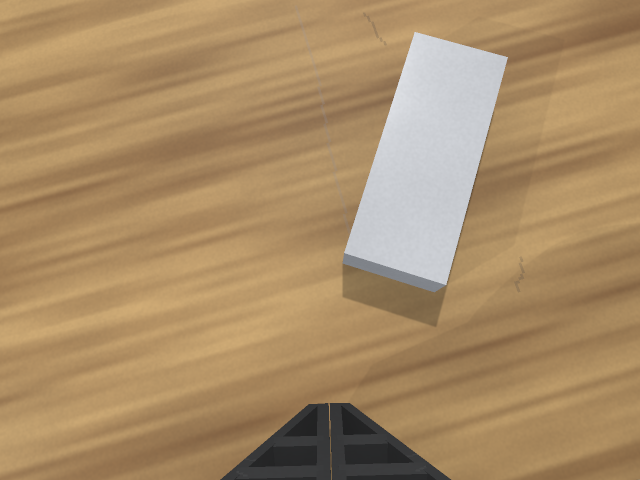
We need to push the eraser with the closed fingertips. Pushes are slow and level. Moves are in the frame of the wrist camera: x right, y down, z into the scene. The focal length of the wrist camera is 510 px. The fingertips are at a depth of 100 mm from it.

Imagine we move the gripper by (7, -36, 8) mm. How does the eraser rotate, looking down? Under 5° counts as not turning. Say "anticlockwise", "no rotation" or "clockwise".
clockwise

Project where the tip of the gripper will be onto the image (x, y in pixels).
(360, 235)

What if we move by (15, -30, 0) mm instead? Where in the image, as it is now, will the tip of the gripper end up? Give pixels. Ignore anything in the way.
(408, 263)

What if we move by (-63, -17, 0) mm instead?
(6, 329)
